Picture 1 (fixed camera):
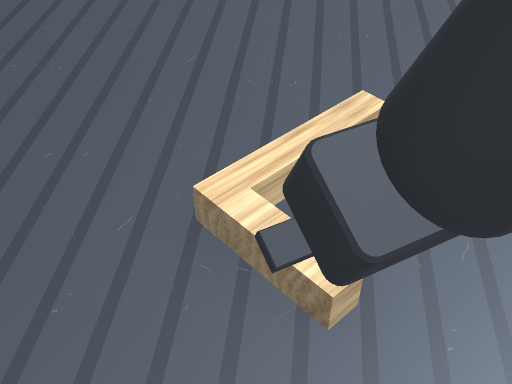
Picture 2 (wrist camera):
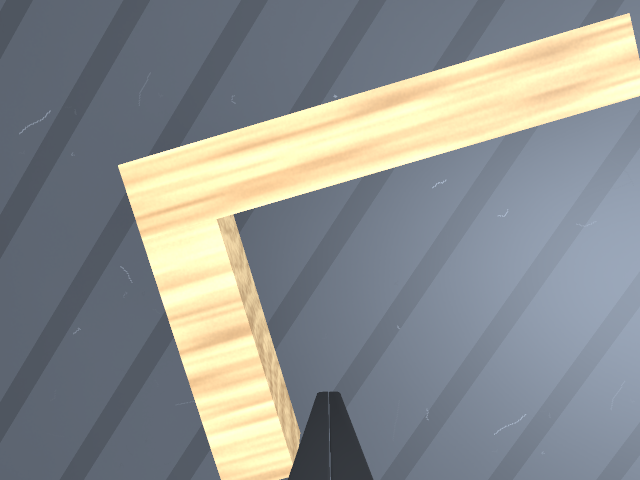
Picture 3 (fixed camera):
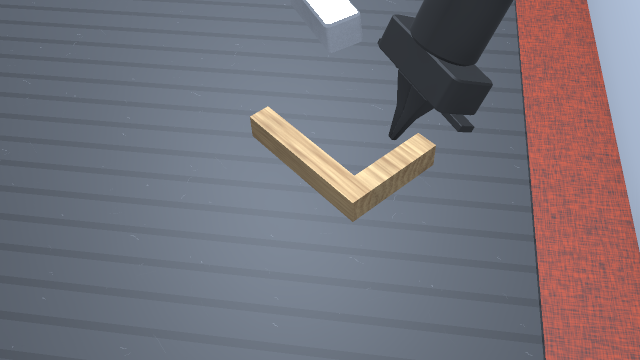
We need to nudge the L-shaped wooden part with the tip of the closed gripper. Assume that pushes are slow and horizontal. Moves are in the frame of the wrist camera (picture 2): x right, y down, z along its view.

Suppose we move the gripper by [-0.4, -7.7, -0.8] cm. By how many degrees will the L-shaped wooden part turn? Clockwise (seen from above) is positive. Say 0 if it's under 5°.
0

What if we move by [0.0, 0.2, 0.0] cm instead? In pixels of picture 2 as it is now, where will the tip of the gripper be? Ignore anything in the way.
[328, 404]

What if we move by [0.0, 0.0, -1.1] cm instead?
[329, 409]
